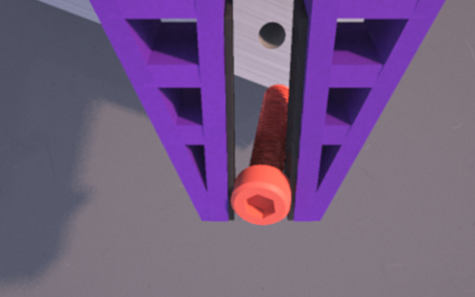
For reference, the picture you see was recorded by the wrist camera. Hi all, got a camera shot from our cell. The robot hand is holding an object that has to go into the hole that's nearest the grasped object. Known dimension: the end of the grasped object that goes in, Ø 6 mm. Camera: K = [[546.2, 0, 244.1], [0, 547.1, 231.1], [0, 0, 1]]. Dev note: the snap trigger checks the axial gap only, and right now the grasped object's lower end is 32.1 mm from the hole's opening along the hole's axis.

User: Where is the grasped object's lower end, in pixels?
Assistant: (279, 96)
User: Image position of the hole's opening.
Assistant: (272, 35)
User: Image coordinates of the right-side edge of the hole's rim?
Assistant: (285, 33)
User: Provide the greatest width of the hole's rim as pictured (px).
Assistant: 28
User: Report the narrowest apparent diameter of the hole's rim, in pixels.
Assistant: 27
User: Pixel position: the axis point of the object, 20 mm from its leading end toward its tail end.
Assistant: (267, 162)
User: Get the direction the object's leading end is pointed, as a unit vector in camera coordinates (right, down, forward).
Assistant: [0.14, -0.72, 0.68]
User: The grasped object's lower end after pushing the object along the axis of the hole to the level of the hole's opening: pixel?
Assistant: (272, 35)
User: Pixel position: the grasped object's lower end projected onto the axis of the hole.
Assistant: (278, 96)
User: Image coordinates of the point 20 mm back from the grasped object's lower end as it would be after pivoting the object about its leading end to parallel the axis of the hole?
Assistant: (284, 151)
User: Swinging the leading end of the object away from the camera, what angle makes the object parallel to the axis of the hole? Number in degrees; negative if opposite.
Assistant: 6
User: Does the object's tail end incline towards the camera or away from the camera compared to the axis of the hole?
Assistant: away
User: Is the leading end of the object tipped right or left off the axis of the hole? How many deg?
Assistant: 9 degrees right
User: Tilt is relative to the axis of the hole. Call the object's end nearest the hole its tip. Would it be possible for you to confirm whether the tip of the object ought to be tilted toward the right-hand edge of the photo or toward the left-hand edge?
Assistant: It ought to be tilted toward the left-hand edge.
